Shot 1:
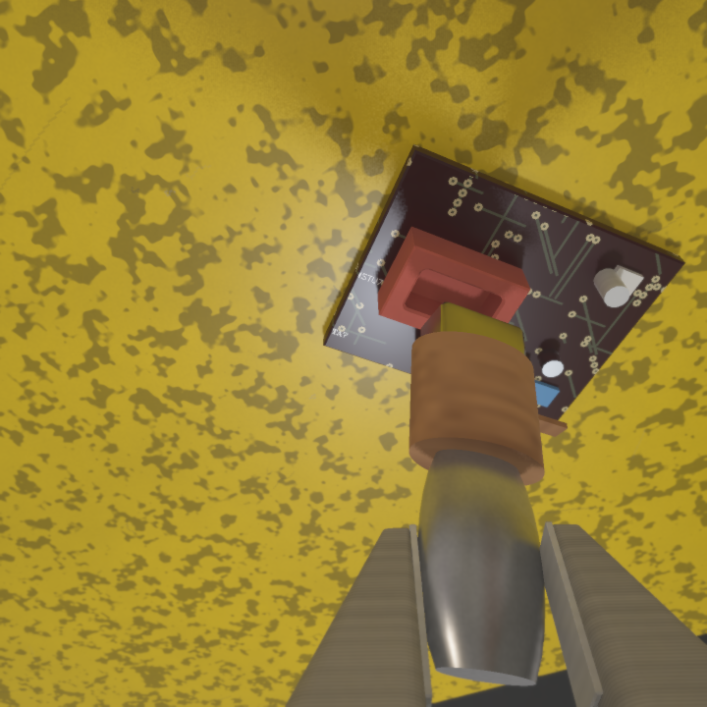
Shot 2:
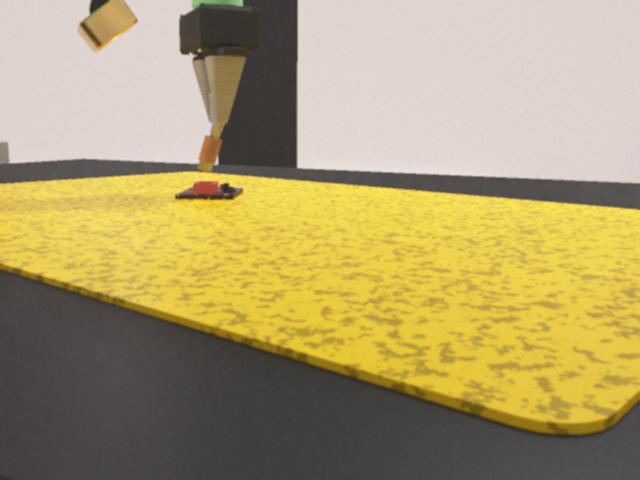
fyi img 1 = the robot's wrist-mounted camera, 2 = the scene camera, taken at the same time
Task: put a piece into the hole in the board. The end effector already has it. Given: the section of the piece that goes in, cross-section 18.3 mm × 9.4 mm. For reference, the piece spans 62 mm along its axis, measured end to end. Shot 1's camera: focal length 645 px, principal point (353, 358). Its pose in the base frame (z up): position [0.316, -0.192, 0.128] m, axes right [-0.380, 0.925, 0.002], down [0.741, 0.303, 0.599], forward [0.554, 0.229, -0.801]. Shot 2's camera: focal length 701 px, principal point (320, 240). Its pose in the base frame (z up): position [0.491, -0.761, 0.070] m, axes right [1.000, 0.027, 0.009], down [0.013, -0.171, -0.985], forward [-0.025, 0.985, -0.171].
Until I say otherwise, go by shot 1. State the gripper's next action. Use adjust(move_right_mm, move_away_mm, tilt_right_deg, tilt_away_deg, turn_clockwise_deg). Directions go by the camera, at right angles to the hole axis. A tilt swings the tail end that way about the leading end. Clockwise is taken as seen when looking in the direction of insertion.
adjust(-2.3, 0.4, 9, -15, -1)
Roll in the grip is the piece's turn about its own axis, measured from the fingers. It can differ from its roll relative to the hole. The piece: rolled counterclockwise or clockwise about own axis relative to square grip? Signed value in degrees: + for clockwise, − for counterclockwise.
+25
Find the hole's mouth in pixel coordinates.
(453, 303)
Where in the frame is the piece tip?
(471, 327)
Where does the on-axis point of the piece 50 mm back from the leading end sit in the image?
(482, 587)
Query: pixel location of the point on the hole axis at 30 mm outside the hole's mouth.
(475, 395)
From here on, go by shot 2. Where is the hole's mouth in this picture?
(206, 182)
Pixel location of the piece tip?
(204, 170)
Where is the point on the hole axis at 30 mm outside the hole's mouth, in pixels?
(205, 148)
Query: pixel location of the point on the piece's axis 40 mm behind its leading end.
(217, 126)
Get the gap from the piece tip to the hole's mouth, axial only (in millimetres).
10.7 mm
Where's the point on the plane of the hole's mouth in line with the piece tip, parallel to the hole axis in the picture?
(204, 182)
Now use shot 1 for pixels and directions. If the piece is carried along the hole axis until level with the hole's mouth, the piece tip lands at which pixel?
(464, 298)
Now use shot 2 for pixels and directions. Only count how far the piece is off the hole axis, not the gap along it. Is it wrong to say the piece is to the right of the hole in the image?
Yes
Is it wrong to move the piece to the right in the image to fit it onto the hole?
No
